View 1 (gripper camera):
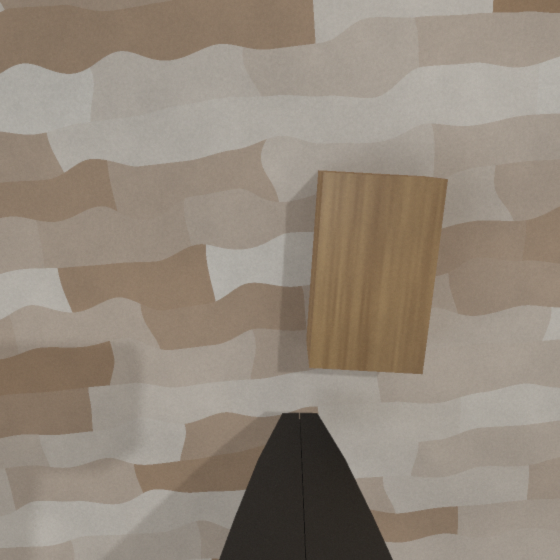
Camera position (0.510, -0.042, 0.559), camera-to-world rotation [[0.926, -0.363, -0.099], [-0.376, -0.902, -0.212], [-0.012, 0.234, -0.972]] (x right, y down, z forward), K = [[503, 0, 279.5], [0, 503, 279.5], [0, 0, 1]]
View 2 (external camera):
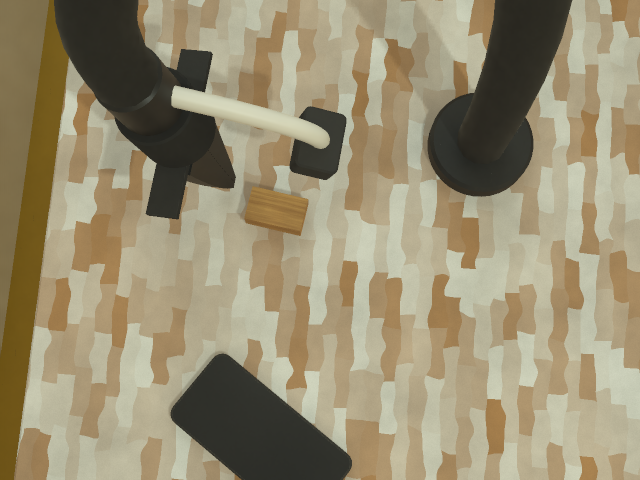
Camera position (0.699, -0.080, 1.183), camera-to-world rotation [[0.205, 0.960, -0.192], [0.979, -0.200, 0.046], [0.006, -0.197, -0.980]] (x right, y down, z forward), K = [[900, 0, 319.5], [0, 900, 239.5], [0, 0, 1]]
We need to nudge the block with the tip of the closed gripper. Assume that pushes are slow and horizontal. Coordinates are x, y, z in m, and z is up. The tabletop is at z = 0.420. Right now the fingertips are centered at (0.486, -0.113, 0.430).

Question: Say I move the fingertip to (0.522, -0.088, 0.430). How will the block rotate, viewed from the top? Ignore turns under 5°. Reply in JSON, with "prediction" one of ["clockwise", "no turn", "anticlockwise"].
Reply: {"prediction": "anticlockwise"}
